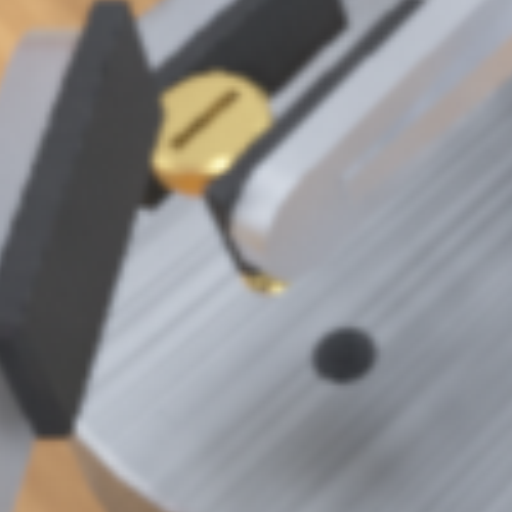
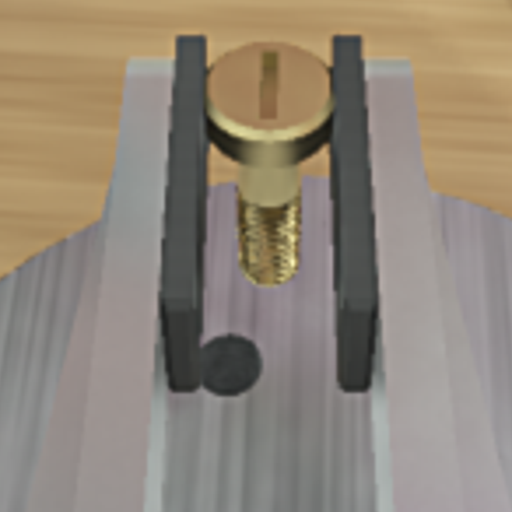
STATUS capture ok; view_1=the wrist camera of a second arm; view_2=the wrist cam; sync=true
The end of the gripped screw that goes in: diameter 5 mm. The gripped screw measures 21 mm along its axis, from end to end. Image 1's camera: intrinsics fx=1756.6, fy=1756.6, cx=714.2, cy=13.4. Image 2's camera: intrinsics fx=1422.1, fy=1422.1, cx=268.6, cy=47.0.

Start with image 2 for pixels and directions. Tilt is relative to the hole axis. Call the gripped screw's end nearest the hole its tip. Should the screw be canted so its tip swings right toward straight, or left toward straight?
Right
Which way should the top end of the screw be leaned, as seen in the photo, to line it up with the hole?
Left
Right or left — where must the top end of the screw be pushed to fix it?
It must be pushed to the left.
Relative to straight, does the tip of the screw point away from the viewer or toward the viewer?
toward
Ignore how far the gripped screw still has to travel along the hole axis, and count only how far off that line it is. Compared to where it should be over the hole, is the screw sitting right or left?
right
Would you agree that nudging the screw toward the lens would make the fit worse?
No
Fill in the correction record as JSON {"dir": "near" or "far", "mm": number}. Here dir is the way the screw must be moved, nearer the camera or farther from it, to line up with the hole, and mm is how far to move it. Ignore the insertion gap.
{"dir": "near", "mm": 2.0}
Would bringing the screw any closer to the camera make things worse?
No
